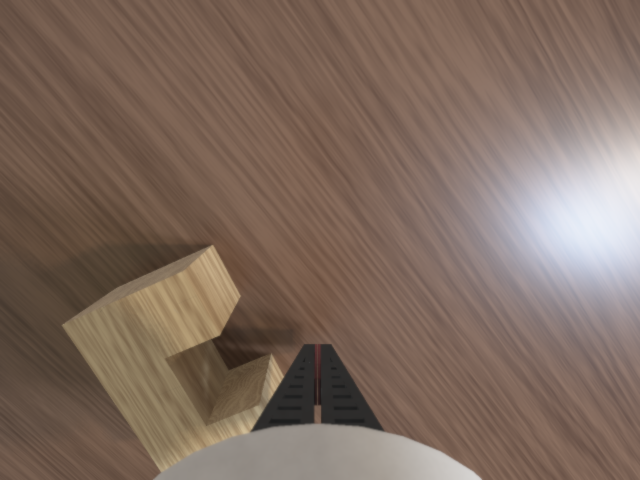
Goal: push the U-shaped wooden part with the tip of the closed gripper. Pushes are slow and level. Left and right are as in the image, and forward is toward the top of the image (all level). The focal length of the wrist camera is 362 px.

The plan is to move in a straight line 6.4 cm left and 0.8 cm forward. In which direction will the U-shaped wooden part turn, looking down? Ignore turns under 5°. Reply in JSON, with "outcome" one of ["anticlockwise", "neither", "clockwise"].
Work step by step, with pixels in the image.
The push goes from (317, 355) to (159, 339).
In the image, it goes mostly left.
The center of mass is at (191, 369). Projected to the push's height, it's at (194, 364).
The push's line passes above the center of mass.
Pushing left, above the center of mass, turns it counterclockwise.
Answer: {"outcome": "anticlockwise"}
